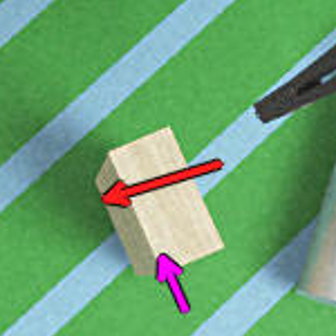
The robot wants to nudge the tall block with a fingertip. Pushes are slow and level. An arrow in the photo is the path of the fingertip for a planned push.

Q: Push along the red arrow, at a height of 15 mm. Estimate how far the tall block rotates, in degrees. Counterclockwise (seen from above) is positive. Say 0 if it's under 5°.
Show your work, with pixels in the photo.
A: The push goes from (218, 164) to (106, 198).
In the photo, it goes mostly left.
The center of mass is at (151, 209). Projected to the push's height, it's at (143, 215).
The push's line passes above the center of mass.
Pushing left, above the center of mass, turns it counterclockwise.
Answer: 53
